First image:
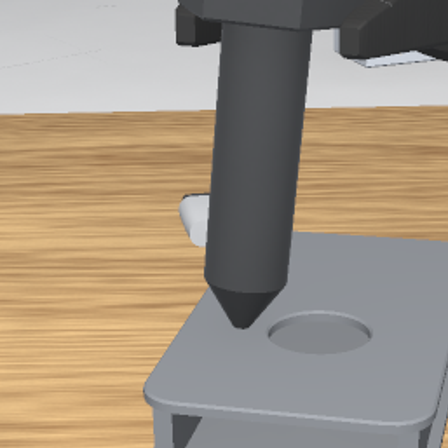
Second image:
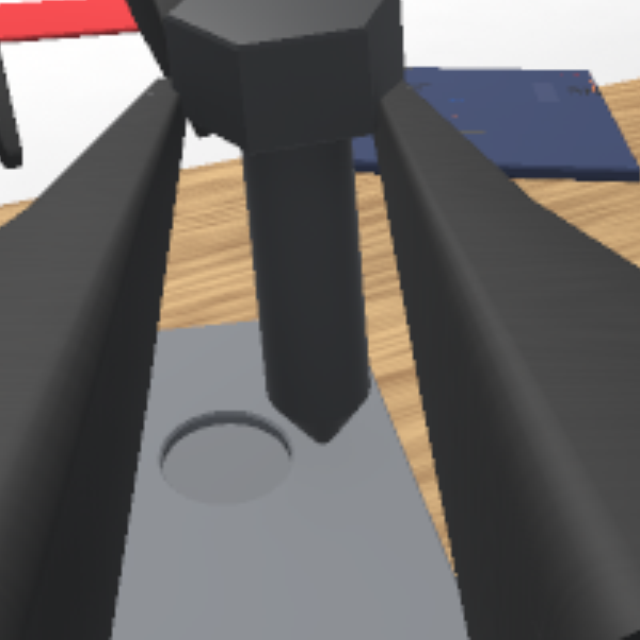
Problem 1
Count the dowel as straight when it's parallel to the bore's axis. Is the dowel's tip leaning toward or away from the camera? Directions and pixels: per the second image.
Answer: It's leaning away from the camera.

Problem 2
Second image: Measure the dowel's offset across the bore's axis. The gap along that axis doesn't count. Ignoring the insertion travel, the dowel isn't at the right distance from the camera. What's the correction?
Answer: Bring it closer to the camera.

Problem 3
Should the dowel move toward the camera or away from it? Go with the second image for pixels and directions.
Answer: toward

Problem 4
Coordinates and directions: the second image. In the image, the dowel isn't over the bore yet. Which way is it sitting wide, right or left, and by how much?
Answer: Right, 12.6 mm

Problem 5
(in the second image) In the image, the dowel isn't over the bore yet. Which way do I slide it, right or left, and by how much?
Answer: Left, 12.6 mm

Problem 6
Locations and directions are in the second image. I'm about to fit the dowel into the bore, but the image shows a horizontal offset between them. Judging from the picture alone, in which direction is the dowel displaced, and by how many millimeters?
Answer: Right, 12.6 mm.

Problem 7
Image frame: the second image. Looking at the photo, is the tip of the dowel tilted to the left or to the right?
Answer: To the right.

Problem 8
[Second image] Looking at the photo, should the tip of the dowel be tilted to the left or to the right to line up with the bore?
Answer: To the left.
